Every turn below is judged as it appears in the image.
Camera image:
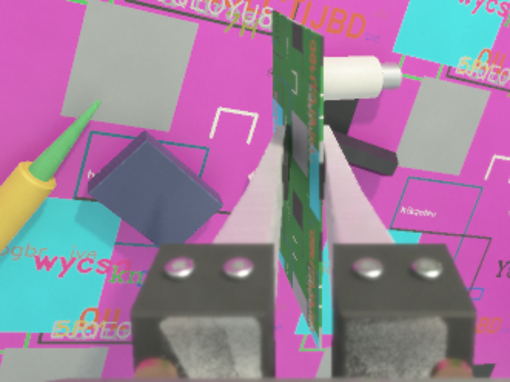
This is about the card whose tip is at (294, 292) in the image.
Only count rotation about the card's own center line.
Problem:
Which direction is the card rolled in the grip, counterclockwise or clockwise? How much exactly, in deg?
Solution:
counterclockwise, 16°
